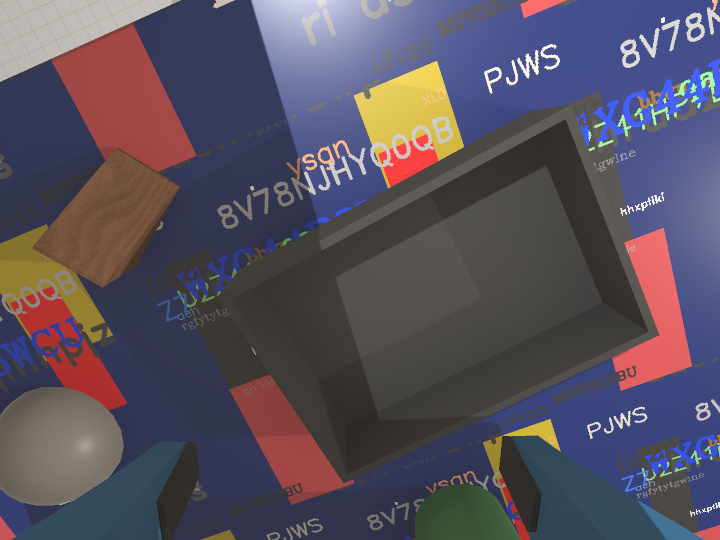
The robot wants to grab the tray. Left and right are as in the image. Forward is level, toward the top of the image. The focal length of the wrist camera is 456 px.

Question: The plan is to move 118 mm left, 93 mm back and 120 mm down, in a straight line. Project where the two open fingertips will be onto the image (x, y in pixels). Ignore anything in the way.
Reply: (68, 457) and (208, 454)

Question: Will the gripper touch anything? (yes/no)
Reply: yes

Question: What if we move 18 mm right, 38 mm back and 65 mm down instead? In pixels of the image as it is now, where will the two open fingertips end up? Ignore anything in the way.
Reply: (301, 429) and (485, 426)
